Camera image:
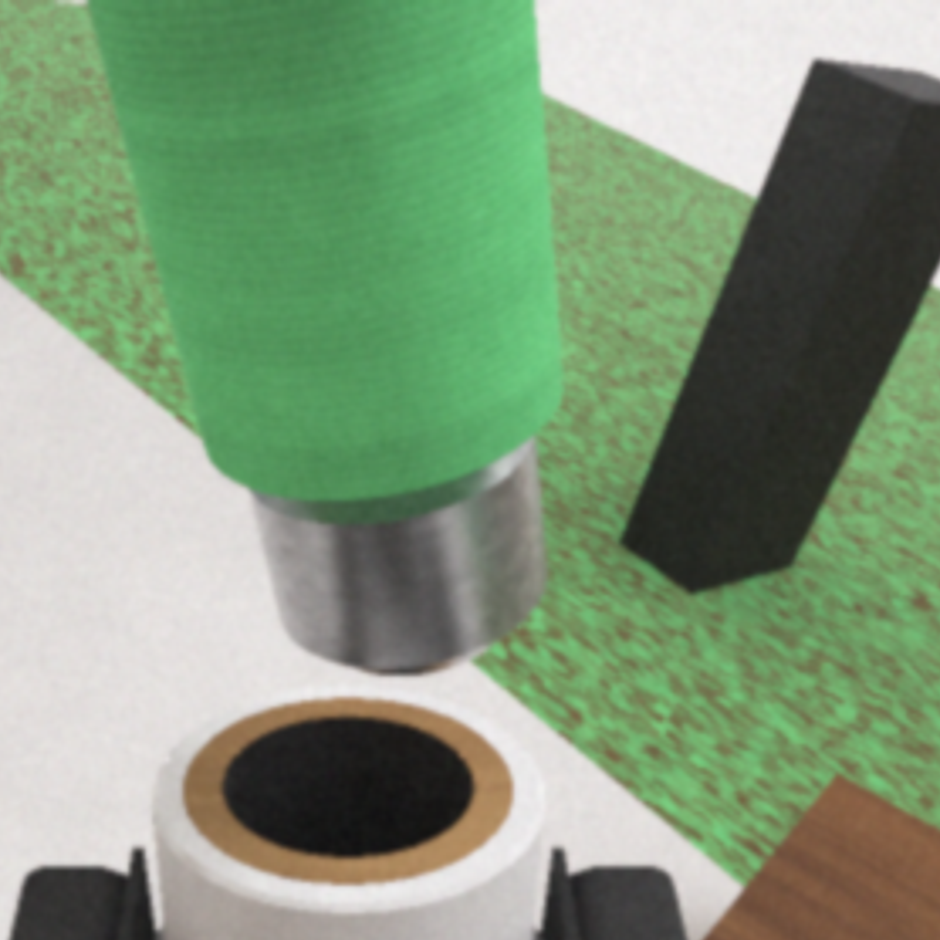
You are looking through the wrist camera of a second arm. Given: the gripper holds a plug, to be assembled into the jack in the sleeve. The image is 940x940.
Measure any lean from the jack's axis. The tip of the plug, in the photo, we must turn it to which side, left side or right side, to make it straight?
left

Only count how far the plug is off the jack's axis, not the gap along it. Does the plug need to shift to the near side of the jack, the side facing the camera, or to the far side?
far

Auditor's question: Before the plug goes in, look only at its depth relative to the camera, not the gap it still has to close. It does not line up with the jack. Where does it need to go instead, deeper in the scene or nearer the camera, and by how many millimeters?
Deeper in the scene, 1.0 mm

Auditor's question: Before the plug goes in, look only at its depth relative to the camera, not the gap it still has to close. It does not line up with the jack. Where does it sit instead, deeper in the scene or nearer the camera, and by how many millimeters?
Nearer the camera, 1.0 mm

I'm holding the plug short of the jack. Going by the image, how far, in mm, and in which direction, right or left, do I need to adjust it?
4.1 mm, left

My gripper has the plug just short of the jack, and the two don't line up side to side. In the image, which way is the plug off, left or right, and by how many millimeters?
Right, 4.1 mm

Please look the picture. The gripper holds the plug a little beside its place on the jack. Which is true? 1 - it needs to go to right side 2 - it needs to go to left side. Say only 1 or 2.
2

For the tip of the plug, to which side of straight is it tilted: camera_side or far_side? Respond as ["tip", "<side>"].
["tip", "far_side"]
